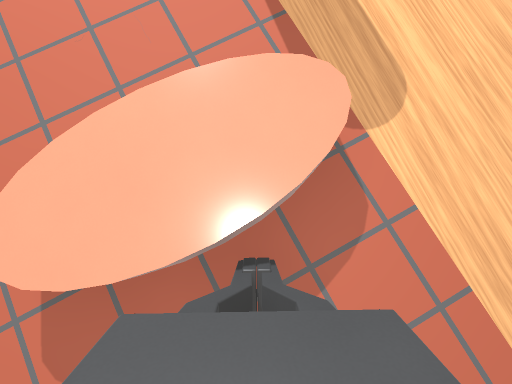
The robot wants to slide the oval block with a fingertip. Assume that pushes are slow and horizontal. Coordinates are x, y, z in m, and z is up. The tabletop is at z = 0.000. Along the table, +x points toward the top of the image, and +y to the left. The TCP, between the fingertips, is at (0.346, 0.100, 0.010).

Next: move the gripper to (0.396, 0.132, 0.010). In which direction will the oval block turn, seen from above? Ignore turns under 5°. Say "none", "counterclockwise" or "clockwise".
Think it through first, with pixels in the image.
The push goes from (256, 280) to (201, 189).
In the image, it goes mostly up.
The center of mass is at (184, 171). Projected to the push's height, it's at (188, 174).
The push's line passes through the center of mass.
Pushing up, through the center of mass, slides it with almost no turn.
Answer: none

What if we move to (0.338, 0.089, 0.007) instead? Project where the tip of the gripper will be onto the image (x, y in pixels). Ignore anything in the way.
(275, 293)
